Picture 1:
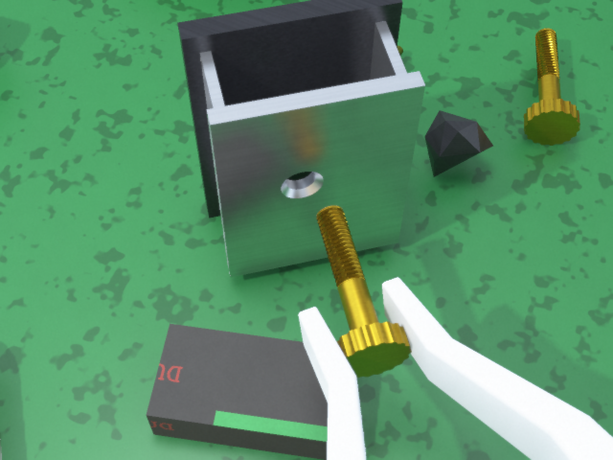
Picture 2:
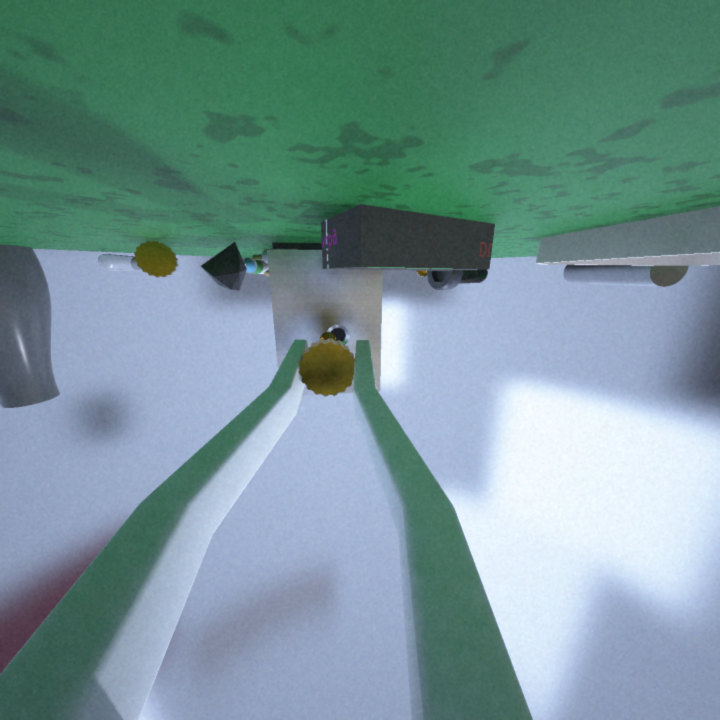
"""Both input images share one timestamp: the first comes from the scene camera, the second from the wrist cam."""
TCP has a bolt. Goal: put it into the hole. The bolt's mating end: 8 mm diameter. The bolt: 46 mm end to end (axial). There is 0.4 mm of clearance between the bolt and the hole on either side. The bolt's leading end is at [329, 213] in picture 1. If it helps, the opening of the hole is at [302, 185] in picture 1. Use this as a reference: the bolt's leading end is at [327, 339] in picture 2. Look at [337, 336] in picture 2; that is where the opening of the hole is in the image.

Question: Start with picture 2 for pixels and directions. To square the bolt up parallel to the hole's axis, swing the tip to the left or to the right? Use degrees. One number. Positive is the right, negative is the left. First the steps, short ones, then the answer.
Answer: Tip at [327, 339]
30 mm back along its center line: [328, 356]
If it were straight, that would be at [327, 356]
The difference has a component of 0.2 px to the right
At about 2.61 px/mm, that's 0.2 / 2.61 = 0.1 mm
Its rear end leans asin(0.1 / 30) = 0° that way
Answer: 0
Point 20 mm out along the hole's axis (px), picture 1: [319, 243]
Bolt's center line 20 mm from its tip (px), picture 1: [348, 273]
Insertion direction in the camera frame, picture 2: [-0.13, -0.28, 0.95]
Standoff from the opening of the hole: 10.5 mm
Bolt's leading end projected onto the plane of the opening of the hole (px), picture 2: [327, 334]
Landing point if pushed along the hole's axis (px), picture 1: [320, 183]
